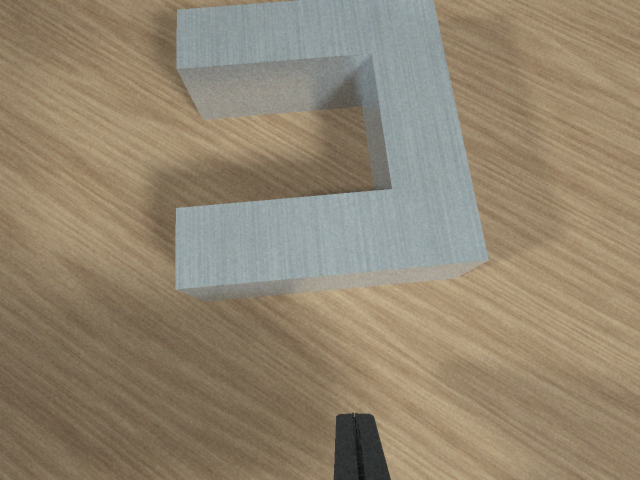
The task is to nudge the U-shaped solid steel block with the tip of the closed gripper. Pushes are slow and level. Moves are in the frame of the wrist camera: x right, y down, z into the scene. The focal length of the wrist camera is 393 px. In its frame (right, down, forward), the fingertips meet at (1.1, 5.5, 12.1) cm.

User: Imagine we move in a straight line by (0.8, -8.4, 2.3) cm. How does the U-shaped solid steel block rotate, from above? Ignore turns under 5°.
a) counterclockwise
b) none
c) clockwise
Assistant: a

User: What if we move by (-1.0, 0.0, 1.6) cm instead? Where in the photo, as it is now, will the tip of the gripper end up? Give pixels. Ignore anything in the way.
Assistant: (322, 397)
